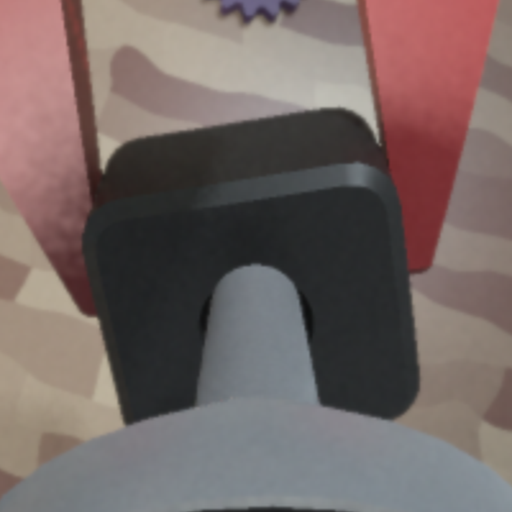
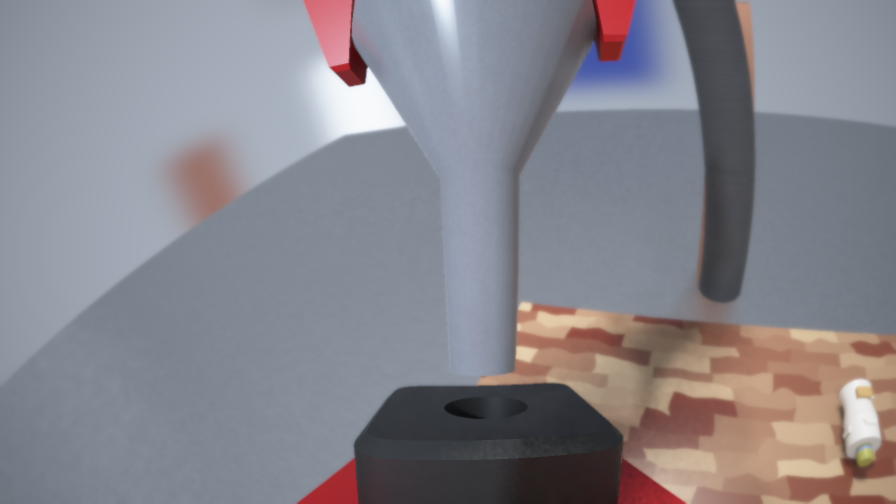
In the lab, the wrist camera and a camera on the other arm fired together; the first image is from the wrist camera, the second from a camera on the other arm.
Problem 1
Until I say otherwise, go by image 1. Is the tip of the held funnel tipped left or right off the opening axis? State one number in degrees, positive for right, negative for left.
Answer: 0
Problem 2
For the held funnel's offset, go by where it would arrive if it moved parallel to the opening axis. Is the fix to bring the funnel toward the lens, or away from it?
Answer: Away from the lens, 8 mm.
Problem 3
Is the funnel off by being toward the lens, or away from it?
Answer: Toward the lens, 8 mm.
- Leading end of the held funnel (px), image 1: [255, 304]
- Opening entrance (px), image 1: [256, 325]
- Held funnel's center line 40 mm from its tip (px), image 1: [257, 494]
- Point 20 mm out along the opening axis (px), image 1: [258, 402]
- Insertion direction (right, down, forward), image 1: [0.06, -0.21, 0.98]
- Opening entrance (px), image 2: [485, 406]
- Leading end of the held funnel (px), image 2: [482, 369]
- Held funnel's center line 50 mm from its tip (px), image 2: [476, 90]
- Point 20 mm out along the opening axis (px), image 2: [484, 302]
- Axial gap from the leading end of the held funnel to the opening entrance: 9 mm
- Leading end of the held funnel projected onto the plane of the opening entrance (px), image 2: [482, 418]
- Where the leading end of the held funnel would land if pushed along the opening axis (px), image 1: [254, 274]
